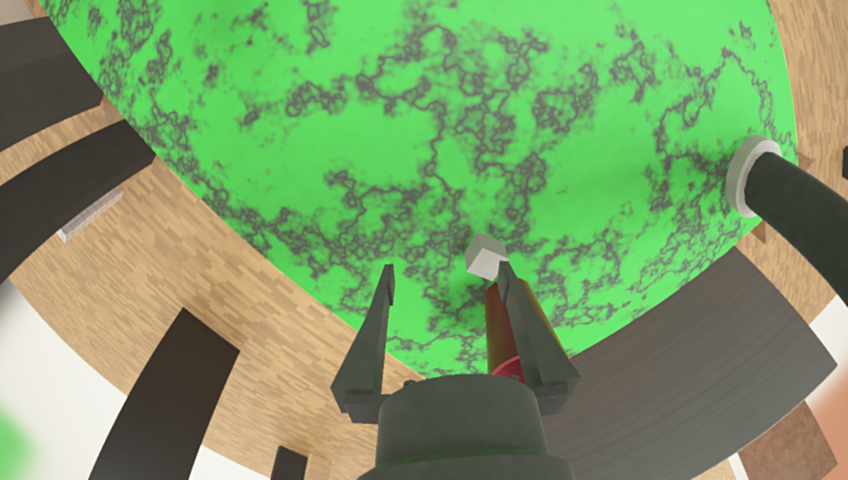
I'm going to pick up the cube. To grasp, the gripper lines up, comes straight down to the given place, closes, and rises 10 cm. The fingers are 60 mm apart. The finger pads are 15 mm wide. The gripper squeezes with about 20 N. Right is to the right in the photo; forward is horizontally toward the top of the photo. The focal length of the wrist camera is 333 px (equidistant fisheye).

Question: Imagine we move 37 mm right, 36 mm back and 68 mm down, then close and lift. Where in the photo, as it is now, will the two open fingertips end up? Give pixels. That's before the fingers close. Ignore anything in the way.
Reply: (448, 257) and (520, 255)

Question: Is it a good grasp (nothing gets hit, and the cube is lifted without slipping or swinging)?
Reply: Yes
